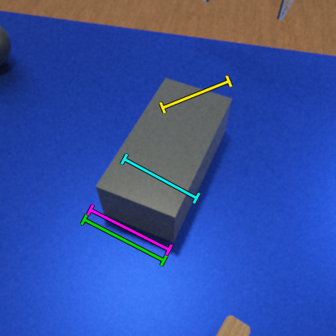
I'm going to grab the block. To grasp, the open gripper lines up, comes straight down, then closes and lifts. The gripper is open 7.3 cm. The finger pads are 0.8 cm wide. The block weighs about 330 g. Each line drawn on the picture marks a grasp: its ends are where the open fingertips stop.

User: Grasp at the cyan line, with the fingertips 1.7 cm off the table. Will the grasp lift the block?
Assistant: Yes.
